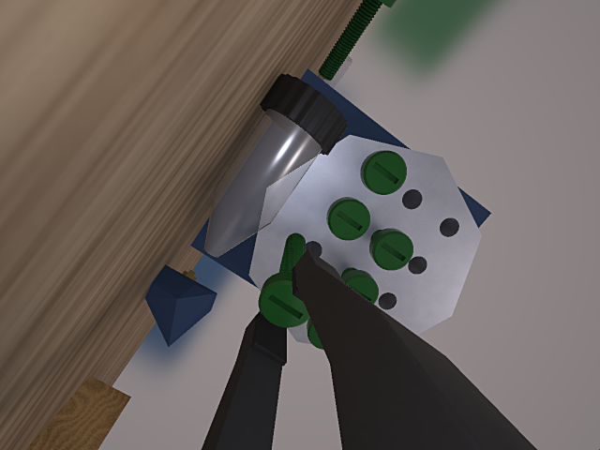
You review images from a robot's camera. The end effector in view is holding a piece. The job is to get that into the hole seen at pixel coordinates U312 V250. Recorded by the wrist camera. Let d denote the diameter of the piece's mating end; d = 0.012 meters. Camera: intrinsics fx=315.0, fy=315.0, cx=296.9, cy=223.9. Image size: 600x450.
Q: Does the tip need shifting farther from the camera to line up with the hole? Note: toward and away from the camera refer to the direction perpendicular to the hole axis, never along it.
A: yes
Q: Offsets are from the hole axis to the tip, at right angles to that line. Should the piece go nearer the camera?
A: No
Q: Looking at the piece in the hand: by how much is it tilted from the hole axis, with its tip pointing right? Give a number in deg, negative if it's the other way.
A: +6
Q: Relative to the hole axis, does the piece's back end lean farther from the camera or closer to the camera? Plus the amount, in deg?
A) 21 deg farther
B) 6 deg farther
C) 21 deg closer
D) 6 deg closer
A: B
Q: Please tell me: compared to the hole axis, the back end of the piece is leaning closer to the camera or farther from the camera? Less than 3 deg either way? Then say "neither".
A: farther
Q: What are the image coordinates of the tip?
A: (296, 241)
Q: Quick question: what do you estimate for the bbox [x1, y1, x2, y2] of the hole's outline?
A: [302, 241, 322, 259]
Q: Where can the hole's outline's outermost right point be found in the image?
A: (322, 249)
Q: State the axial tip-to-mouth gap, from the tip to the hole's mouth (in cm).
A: 0.8 cm
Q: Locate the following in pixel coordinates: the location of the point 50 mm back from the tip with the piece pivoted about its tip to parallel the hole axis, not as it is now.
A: (298, 275)
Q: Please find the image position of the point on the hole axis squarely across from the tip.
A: (313, 254)
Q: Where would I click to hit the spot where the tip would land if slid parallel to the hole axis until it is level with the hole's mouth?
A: (295, 238)
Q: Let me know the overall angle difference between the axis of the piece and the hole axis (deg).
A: 9 deg
